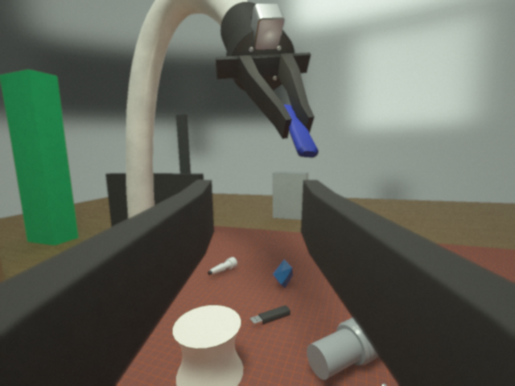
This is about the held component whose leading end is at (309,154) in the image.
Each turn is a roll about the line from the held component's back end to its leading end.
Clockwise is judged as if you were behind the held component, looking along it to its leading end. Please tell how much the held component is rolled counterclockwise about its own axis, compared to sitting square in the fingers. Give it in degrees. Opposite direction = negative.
6.6
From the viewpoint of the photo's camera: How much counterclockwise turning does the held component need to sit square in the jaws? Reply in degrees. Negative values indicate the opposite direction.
6.6
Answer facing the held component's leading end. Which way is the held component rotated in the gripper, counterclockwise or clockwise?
clockwise
